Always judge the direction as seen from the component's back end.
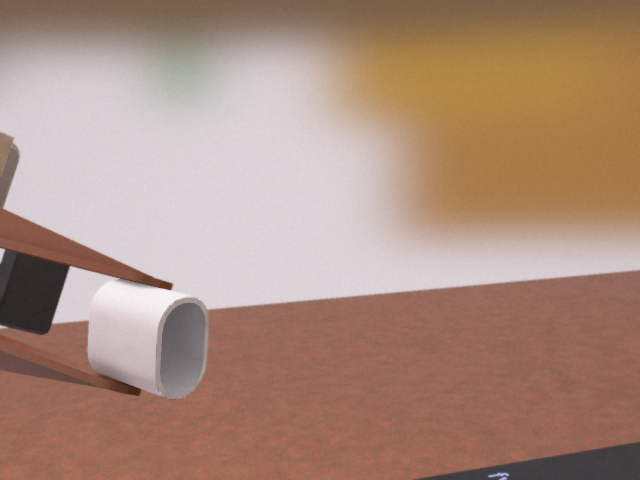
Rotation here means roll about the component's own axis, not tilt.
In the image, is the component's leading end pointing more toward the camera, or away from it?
toward
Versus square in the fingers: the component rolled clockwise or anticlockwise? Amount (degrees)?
19 degrees clockwise
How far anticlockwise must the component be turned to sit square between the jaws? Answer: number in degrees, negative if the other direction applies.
19
